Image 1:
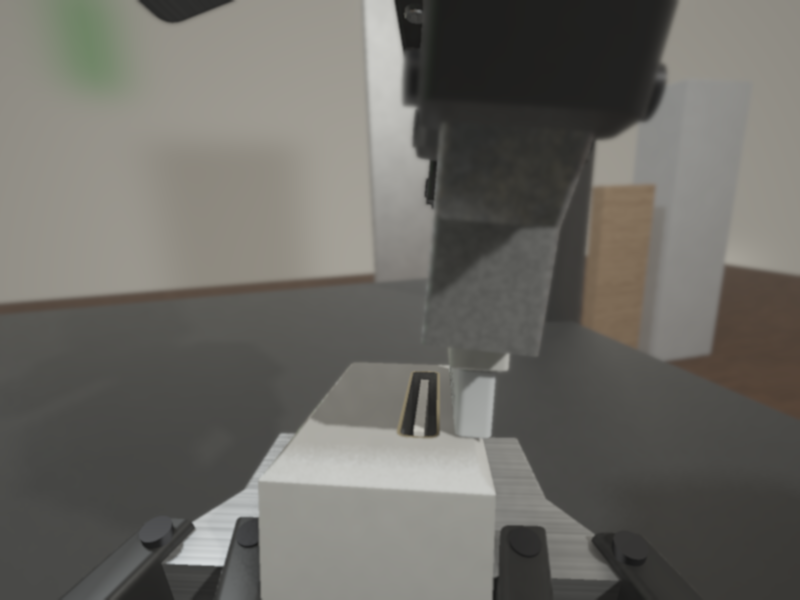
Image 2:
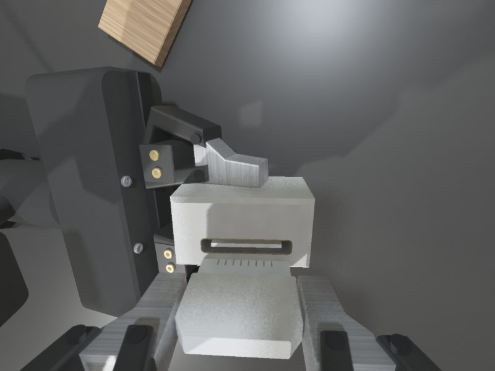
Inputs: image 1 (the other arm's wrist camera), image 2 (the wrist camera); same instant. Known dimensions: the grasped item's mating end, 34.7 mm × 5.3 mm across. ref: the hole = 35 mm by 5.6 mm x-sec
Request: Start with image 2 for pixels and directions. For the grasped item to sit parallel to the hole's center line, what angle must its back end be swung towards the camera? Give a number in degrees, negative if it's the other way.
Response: 2.1
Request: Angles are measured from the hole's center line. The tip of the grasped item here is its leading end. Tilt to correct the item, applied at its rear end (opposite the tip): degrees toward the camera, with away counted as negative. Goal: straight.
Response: 2.1°
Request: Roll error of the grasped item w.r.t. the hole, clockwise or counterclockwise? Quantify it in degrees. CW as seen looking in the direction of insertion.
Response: 0.3° counterclockwise
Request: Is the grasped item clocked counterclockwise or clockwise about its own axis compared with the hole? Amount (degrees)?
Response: 0.3° counterclockwise
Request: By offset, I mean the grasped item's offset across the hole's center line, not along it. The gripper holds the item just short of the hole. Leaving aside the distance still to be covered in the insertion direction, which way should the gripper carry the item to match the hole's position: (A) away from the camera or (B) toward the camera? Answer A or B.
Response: B
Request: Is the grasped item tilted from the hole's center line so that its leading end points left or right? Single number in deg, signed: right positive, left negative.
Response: 1.1
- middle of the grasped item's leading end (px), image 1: [465, 396]
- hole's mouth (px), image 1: [422, 397]
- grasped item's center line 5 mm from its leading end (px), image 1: [467, 370]
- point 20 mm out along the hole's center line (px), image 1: [424, 292]
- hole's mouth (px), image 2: [246, 246]
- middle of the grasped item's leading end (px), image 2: [245, 265]
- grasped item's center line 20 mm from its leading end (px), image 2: [241, 303]
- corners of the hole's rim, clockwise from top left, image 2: [201, 239], [291, 241], [290, 253], [202, 251]
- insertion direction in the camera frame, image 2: [0.04, -0.30, 0.95]
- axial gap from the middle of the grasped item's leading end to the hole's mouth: 0.6 mm
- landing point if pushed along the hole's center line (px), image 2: [245, 264]
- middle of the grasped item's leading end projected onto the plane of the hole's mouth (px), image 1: [465, 399]
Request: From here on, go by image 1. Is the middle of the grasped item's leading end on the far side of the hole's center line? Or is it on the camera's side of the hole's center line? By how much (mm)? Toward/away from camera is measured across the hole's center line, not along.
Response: 0.2 mm to the camera's side
